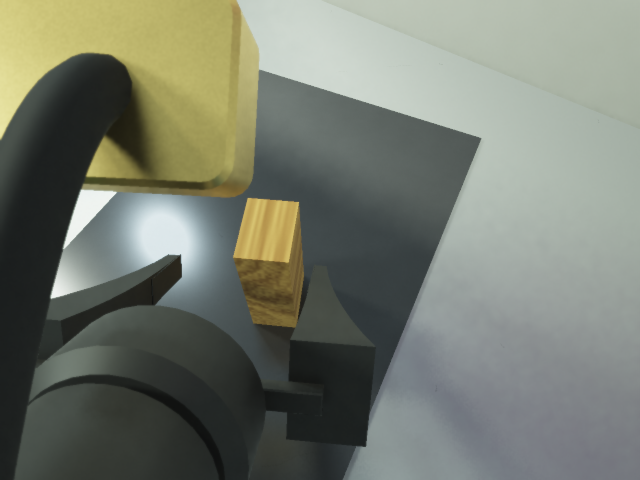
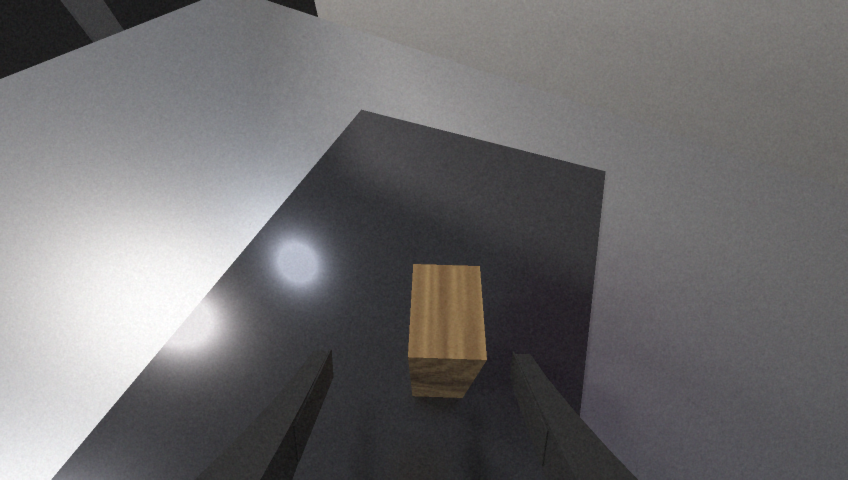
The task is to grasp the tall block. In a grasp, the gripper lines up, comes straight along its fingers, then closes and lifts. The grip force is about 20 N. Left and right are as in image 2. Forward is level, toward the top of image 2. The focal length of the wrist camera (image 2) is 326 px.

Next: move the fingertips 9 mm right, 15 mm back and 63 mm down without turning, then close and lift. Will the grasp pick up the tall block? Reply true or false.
false
